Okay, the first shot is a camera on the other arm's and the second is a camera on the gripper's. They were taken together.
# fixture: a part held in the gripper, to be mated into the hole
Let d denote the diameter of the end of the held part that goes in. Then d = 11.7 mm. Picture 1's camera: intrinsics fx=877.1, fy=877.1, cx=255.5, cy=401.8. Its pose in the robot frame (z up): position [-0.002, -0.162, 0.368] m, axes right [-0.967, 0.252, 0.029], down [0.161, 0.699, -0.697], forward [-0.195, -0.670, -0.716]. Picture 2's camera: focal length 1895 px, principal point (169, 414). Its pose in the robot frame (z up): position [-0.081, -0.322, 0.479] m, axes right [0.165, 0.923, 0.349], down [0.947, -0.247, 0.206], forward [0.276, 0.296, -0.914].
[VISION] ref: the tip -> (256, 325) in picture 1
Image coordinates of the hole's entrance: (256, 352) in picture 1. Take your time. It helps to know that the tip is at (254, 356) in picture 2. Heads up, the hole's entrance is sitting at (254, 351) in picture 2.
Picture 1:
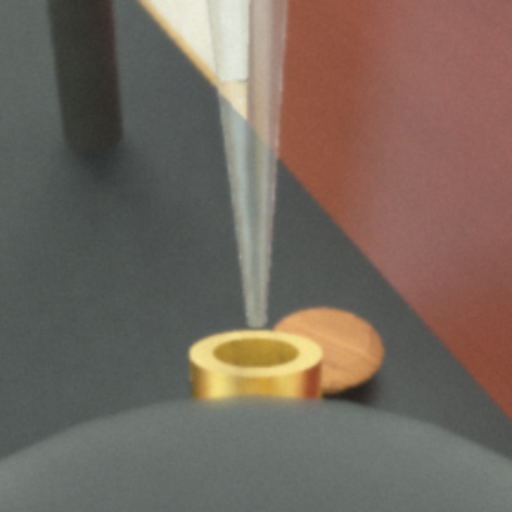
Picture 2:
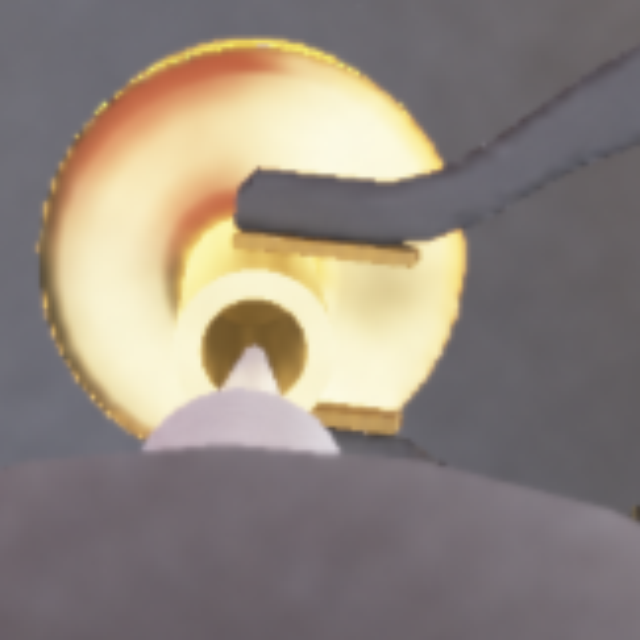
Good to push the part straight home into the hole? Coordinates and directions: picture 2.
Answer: Yes. It's lined up and straight, so guide it straight in.
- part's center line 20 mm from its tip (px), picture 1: (252, 175)
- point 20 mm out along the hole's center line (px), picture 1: (256, 207)
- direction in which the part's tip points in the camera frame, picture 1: [0.03, 0.93, 0.37]
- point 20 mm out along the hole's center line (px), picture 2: (255, 387)
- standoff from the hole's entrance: 4.0 mm
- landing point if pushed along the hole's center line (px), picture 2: (253, 350)
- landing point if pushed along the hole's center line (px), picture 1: (256, 352)
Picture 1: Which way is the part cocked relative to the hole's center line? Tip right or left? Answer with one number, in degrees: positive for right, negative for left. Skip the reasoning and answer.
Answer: 2
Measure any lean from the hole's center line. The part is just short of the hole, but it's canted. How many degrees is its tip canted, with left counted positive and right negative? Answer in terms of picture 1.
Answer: -2°
